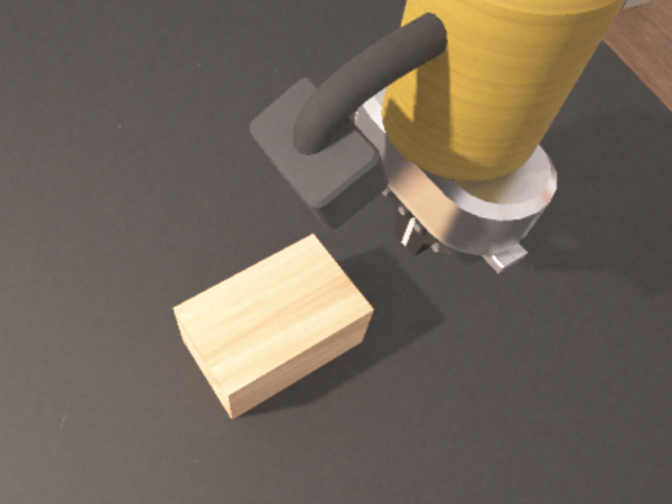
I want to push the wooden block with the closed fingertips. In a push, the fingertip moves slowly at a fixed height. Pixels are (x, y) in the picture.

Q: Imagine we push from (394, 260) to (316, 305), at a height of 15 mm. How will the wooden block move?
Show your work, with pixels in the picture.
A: In the picture, it goes mostly left.
The center of mass is at (273, 325). Projected to the push's height, it's at (272, 330).
The push's line passes through the center of mass.
Pushing left, through the center of mass, slides it with almost no turn.
Answer: It slides along with almost no turn.
